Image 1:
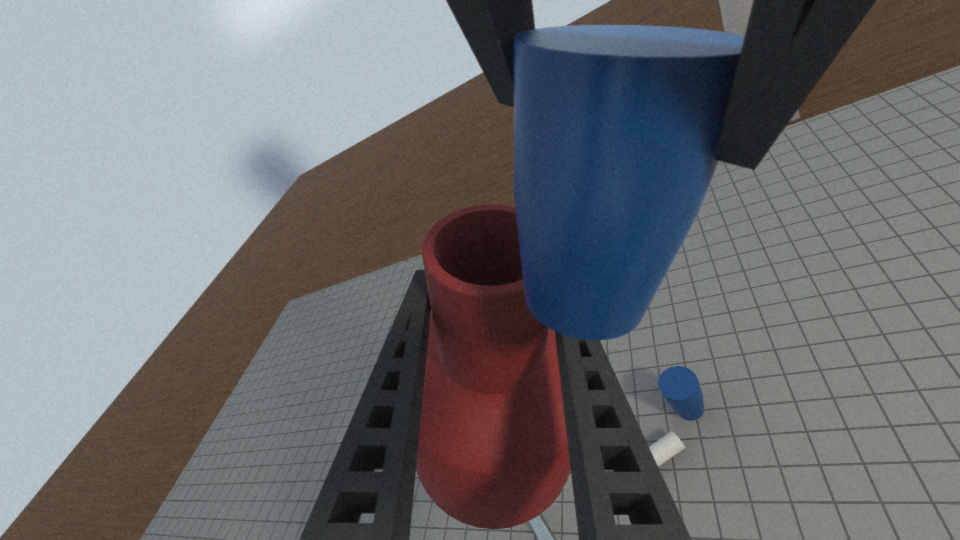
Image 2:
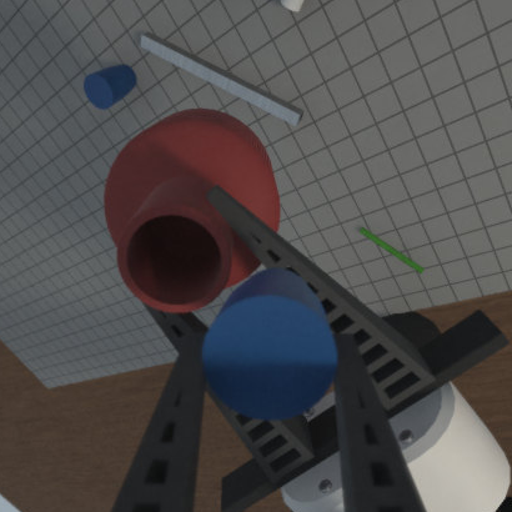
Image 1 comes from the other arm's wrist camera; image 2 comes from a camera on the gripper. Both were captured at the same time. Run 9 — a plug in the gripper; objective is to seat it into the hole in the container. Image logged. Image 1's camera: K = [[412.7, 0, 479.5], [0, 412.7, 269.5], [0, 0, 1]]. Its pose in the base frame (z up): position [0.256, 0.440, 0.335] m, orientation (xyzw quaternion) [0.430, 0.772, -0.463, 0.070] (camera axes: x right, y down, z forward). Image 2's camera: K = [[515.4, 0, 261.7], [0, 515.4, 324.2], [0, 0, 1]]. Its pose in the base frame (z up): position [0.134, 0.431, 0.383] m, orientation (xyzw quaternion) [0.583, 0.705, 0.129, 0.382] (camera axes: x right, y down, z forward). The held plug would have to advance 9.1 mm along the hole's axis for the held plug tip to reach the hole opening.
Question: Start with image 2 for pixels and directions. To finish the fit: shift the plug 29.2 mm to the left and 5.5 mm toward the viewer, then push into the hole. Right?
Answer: No. Swing the plug's rear end 6 degrees to the right and 7 degrees away from the viewer, pivoting on its tip. Then make that move, and push it straight in.

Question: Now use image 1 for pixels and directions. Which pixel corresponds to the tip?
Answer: [582, 298]

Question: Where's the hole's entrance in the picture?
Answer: [490, 244]

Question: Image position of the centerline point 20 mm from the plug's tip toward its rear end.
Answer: [602, 193]

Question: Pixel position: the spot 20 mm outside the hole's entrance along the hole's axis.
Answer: [489, 168]

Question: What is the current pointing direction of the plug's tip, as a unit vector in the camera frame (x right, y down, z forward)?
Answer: [0.01, 0.81, 0.59]

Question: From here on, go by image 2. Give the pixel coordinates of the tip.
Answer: [275, 303]

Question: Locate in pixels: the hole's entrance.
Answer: [174, 261]

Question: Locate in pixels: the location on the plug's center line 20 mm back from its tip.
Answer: [272, 328]

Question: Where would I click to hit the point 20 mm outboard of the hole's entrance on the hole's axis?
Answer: [164, 289]

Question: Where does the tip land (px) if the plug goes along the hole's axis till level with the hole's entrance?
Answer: [274, 291]

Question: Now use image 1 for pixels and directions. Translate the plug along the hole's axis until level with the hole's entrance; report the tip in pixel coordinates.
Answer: [575, 330]

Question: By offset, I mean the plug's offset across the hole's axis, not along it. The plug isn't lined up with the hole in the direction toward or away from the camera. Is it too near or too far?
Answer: Too near

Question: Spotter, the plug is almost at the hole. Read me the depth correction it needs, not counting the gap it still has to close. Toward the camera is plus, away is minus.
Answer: -22.7 mm
